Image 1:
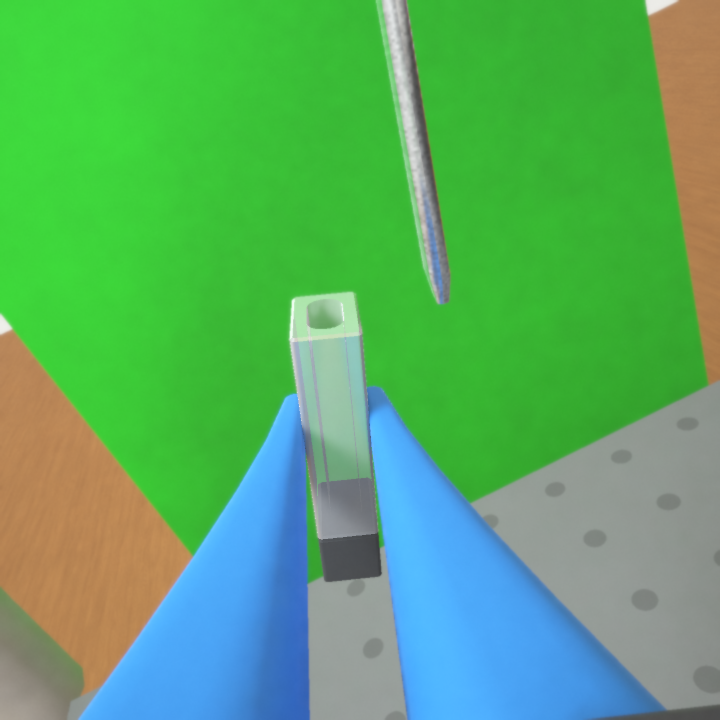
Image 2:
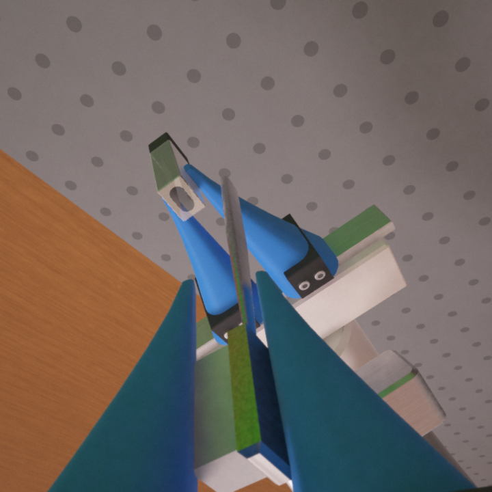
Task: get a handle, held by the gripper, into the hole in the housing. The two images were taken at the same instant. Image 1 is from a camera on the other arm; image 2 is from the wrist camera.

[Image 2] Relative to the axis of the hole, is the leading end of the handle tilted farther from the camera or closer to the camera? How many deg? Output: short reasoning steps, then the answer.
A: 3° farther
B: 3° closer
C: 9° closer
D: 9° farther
If it were straight, the handle would be seen about 27° from end-on
It's seen about 24° from end-on
Its rear end leans 27 - 24 = 3° closer to the camera, so its leading end points farther from the camera
So: A

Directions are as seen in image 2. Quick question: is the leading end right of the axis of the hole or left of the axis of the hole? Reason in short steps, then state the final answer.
Leading end at (228, 181), hole at (182, 199)
Gap along the axis ≈ 2.1 mm
Pushed straight in, it lands at (226, 179)
Its miss has a component of 49.1 px right
Scale that way ≈ 2.94 px/mm
Offset = 49.1 / 2.94 = 16.7 mm
So: Right

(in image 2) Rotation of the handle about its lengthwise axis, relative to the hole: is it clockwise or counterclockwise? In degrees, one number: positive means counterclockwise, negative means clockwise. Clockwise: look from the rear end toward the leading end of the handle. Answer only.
0

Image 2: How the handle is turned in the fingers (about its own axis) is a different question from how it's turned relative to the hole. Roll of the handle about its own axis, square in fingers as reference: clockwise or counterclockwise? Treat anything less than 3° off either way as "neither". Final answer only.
Counterclockwise
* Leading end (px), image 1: (441, 298)
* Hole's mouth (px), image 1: (324, 313)
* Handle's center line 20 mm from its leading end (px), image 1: (416, 149)
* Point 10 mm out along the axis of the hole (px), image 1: (317, 246)
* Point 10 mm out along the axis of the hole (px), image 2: (186, 212)
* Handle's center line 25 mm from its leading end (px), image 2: (233, 217)
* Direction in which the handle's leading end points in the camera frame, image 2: [-0.09, -0.55, 0.83]
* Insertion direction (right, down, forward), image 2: [-0.25, -0.53, 0.81]
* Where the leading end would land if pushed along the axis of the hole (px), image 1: (441, 312)

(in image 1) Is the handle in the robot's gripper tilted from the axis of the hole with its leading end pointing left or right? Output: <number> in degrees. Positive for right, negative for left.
8

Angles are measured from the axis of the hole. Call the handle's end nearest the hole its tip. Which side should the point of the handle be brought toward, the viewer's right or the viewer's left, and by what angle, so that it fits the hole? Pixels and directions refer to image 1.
The viewer's left, 8°
